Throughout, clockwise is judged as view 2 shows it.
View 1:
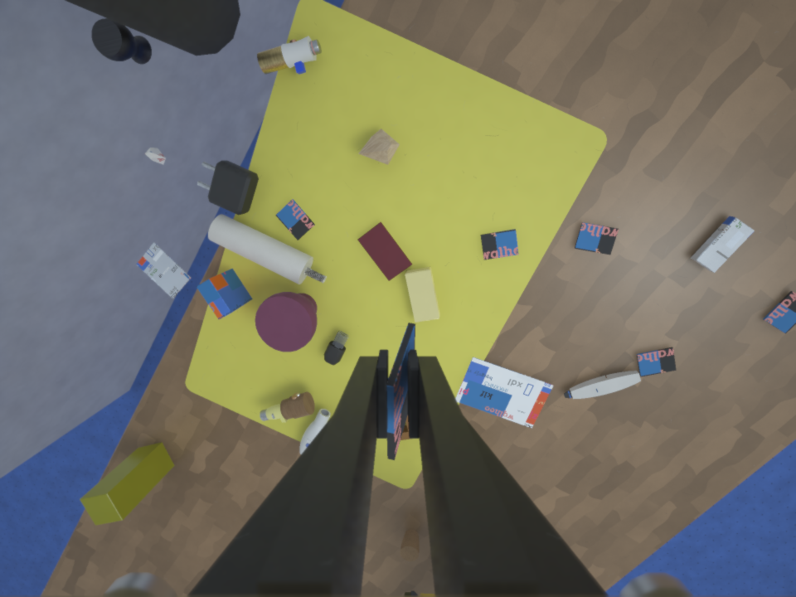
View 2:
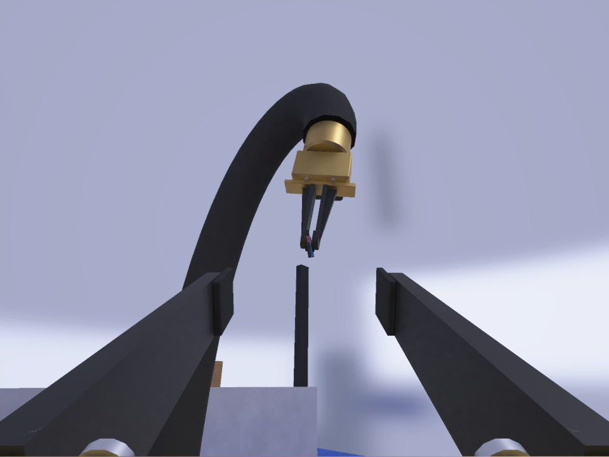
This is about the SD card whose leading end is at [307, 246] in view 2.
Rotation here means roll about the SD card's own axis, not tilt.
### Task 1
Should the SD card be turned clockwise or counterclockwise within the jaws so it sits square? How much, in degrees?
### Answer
clockwise, 14°
